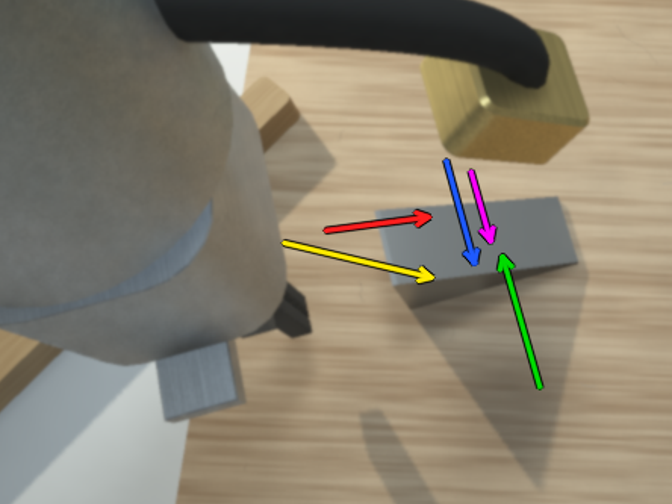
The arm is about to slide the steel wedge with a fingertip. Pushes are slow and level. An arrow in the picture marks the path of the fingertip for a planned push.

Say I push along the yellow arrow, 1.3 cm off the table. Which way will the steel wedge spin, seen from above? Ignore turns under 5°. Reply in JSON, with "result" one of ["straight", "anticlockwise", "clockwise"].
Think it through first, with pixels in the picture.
The push goes from (284, 243) to (431, 277).
In the picture, it goes mostly right.
The center of mass is at (458, 250).
The push's line passes below the center of mass.
Pushing right, below the center of mass, turns it counterclockwise.
Answer: {"result": "anticlockwise"}
